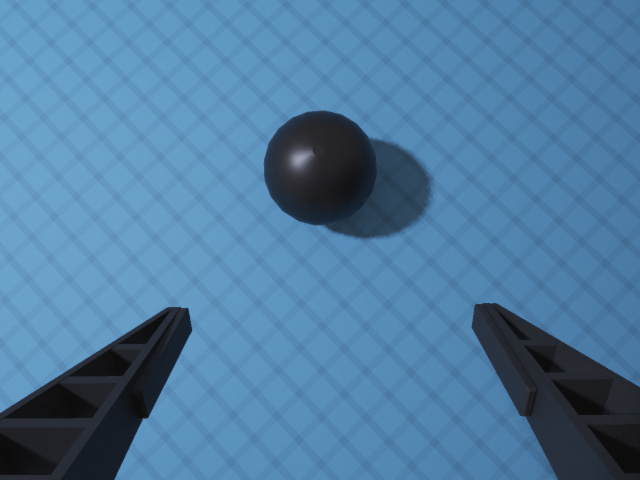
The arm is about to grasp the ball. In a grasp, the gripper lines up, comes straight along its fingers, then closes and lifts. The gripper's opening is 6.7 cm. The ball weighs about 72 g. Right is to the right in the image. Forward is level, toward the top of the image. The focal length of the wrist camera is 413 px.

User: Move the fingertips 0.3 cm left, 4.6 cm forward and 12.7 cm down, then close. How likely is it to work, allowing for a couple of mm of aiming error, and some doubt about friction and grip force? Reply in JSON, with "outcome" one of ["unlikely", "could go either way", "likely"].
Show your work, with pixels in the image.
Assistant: Open fingertips: (264, 219) and (384, 217)
Their height above the table: 2.3 cm
Way in: clear.
The fingers overlap it by 1.3 cm from their tips.
They only catch its edge, so the first finger pushes it aside.
Answer: {"outcome": "unlikely"}
